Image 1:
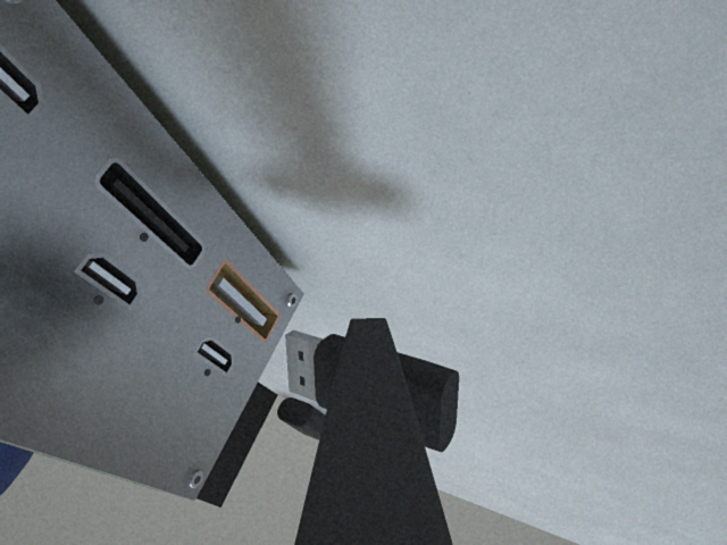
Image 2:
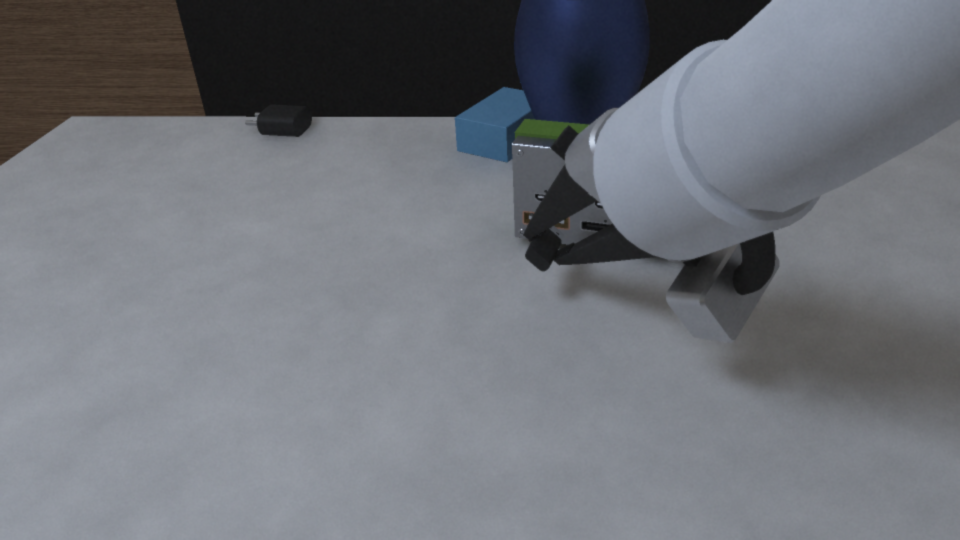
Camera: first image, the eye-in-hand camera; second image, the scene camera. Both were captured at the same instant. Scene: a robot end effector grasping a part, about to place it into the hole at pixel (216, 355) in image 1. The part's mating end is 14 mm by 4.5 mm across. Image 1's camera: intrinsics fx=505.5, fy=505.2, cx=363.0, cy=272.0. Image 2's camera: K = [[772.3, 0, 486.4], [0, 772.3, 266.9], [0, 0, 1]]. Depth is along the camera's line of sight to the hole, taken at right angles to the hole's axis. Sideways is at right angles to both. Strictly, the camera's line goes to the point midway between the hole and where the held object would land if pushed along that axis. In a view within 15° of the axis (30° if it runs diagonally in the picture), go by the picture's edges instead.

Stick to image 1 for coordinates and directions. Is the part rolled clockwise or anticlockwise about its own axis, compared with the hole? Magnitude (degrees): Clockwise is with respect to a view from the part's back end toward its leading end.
clockwise, 40 deg
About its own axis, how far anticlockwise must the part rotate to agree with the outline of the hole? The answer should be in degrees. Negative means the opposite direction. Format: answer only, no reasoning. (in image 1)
+40
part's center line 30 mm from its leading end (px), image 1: (414, 400)
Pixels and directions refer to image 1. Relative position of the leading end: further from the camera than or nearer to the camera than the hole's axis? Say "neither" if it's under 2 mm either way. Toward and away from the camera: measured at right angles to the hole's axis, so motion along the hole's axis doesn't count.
nearer
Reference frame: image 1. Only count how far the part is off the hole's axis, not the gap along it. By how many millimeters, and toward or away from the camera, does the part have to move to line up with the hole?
13.1 mm away from the camera.
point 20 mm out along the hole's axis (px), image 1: (273, 375)
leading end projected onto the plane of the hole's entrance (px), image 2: (566, 203)
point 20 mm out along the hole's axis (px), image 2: (537, 213)
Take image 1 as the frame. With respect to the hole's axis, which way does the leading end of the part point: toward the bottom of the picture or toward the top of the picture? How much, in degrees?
0 deg
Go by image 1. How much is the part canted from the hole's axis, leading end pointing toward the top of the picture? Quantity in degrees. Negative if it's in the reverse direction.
0
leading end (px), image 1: (292, 358)
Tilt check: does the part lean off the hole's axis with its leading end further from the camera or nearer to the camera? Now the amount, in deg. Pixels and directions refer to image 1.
further, 1 deg
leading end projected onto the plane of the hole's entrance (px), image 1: (190, 325)
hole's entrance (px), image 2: (545, 198)
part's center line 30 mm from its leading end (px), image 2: (540, 254)
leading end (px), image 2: (553, 229)
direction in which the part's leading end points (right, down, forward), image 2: [0.31, -0.52, 0.79]
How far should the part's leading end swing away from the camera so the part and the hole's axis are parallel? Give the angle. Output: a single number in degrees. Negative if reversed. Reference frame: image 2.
-1
